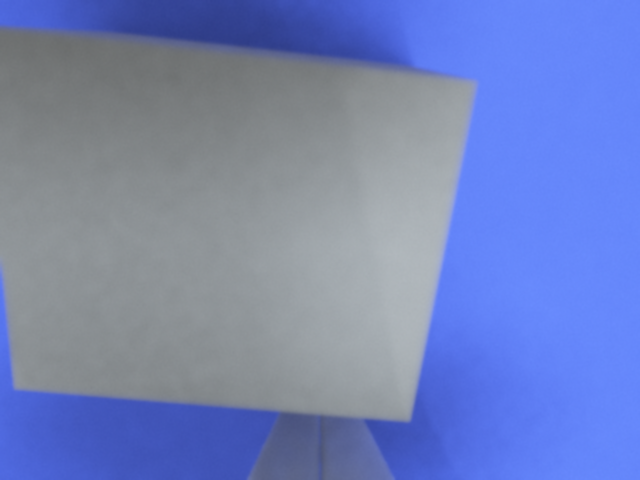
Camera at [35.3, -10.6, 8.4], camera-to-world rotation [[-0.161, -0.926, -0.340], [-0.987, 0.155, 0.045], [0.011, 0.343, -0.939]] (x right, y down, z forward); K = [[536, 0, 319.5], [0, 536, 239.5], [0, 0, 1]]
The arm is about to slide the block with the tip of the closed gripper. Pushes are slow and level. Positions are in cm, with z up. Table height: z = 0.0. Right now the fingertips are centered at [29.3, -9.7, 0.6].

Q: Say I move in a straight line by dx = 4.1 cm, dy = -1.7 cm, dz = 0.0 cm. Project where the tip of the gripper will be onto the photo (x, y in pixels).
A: [386, 168]

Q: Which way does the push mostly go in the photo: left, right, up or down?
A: up

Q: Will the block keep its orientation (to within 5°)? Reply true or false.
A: false
